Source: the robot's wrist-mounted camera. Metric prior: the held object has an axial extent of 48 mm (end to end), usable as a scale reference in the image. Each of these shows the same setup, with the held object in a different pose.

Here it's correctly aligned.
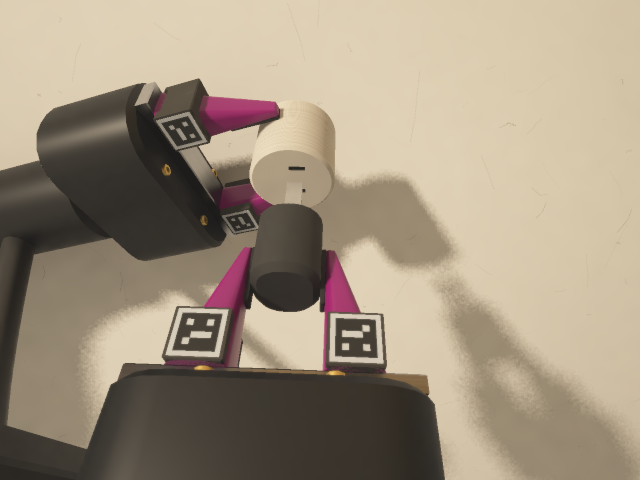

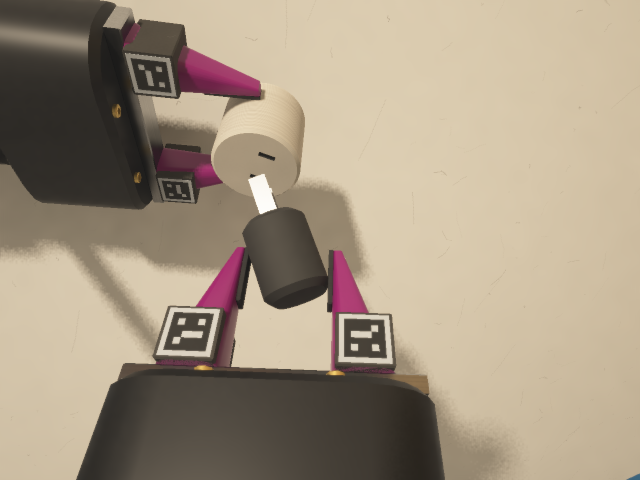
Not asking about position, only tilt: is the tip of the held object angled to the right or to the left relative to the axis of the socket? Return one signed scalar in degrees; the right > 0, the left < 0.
-26

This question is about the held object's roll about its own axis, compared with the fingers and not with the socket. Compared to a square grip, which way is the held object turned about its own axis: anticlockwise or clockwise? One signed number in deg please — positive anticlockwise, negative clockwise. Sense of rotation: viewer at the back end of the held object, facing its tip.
5
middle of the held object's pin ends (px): [260, 183]

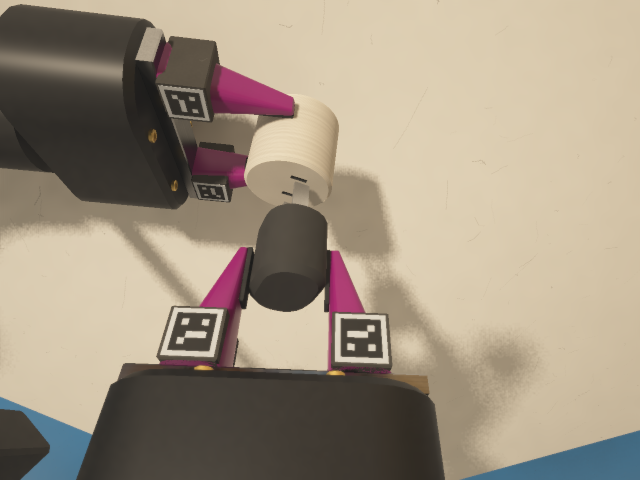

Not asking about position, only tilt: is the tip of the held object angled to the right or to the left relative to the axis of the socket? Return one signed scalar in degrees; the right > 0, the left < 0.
-2

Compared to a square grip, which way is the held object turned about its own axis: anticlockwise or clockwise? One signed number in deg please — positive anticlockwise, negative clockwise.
-24
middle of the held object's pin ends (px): [296, 194]
